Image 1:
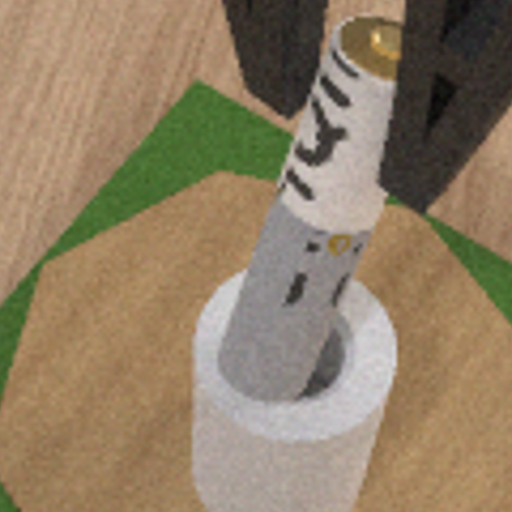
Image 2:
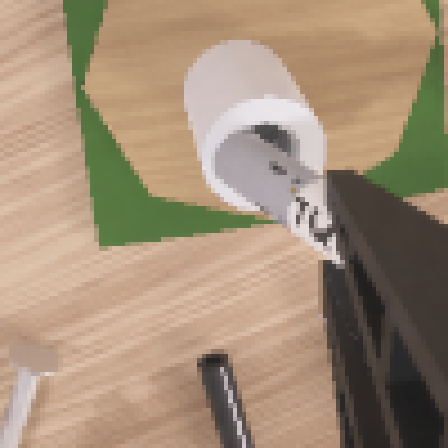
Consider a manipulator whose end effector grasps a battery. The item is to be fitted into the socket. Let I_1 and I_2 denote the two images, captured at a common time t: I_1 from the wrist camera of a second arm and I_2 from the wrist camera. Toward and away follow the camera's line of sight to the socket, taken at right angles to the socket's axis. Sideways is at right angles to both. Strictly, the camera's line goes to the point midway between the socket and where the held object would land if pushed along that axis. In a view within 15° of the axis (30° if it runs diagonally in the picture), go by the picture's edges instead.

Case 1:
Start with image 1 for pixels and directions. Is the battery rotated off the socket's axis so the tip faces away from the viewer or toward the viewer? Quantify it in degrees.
toward, 18.2 degrees
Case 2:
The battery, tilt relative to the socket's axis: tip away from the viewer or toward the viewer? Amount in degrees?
toward, 18.2 degrees
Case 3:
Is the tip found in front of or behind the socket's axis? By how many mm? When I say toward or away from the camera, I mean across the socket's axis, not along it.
in front, 4 mm
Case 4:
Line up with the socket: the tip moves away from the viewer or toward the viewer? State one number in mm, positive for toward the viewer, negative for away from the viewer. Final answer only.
-4
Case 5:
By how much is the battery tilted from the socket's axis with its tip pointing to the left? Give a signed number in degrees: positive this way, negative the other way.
10.4
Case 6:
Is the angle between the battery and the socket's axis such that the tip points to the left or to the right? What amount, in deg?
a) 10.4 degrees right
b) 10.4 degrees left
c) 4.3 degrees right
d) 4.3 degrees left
b
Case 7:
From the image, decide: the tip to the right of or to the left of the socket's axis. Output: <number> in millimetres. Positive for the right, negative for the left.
-3
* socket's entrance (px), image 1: [295, 347]
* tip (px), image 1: [261, 368]
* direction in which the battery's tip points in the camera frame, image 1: [-0.28, 0.65, 0.71]
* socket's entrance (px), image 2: [264, 154]
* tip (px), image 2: [237, 157]
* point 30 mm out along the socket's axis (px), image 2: [295, 228]
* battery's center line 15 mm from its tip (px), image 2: [280, 186]
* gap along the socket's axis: 2 mm
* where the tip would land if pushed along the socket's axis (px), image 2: [235, 153]
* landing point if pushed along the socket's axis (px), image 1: [261, 376]
